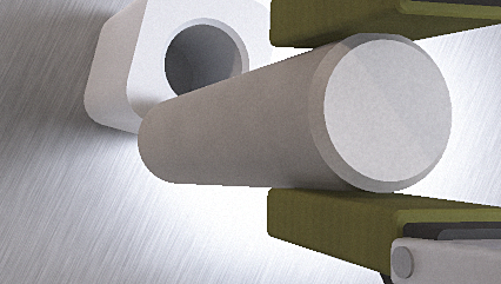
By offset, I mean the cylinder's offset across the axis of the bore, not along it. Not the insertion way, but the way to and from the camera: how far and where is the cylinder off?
16 mm too close to the camera

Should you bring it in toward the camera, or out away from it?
Out away from it

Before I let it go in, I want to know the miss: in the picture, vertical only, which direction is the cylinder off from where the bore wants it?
Down

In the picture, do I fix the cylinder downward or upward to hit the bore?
Fix it upward in the picture.

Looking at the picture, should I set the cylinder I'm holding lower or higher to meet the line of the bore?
higher

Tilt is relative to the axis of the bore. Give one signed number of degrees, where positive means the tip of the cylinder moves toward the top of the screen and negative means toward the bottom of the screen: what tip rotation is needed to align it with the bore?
3.3
